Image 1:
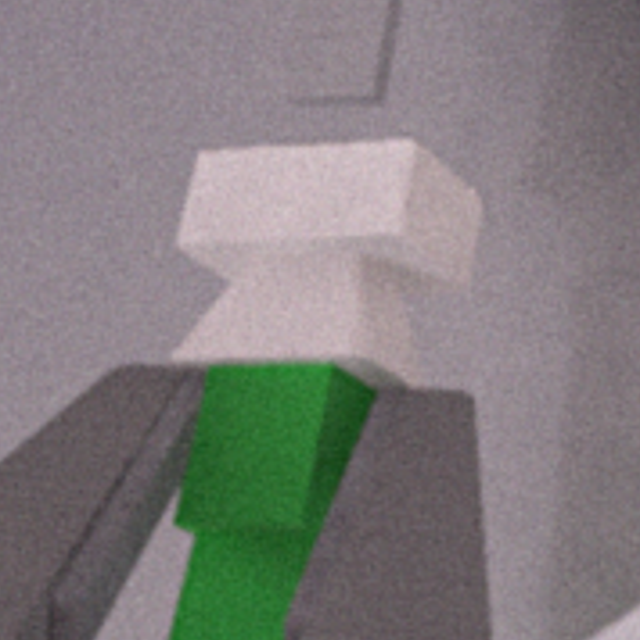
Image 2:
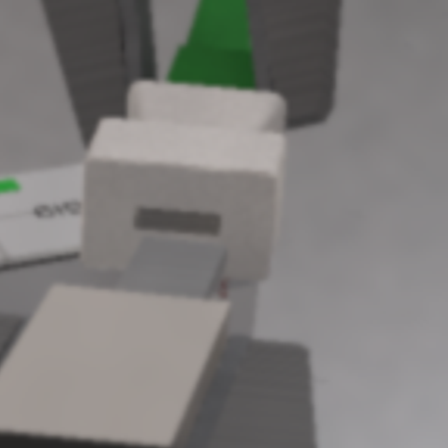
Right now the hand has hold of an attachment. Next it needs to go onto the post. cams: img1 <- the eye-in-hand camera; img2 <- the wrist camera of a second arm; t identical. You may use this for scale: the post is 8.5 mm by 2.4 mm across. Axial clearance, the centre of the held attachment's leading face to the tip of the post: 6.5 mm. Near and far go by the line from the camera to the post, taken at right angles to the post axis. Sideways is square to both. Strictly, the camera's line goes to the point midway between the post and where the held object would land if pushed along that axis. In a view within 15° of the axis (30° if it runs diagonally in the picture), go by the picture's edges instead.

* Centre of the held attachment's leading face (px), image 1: x=343, y=175
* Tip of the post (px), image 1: x=333, y=101
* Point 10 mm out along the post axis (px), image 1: x=312, y=215
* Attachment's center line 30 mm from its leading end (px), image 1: x=268, y=539
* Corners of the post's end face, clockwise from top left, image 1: x=281, y=97, x=371, y=97, x=384, y=105, x=295, y=105
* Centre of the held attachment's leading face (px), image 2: x=177, y=221
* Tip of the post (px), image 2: x=185, y=250
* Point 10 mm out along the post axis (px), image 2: x=205, y=209
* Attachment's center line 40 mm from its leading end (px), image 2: x=235, y=45
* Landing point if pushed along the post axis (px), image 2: x=162, y=249
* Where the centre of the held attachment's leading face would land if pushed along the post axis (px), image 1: x=357, y=101
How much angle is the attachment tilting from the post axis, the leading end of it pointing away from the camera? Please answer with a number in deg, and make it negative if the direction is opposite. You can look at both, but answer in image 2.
6.2
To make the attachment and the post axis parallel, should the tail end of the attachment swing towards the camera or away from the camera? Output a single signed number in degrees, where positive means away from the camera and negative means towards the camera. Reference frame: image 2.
6.2
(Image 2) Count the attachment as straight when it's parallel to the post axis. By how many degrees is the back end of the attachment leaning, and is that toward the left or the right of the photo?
5.5°, toward the left.
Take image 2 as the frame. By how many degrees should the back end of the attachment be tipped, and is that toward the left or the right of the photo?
5.5°, toward the right.
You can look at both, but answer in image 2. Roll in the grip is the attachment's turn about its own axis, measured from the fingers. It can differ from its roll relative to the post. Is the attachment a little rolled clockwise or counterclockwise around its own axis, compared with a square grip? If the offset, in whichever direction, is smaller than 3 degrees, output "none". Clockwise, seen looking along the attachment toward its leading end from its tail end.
Counterclockwise
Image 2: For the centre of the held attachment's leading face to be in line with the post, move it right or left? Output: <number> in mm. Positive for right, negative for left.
2.1
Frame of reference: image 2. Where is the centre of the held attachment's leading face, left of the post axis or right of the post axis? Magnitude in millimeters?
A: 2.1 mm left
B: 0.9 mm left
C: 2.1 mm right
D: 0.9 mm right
A
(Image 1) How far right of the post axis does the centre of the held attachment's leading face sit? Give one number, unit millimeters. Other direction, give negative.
2.0
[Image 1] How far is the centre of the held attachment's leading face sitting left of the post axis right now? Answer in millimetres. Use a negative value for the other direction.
-2.0
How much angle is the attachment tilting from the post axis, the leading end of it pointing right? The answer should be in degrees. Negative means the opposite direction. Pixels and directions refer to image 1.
1.4
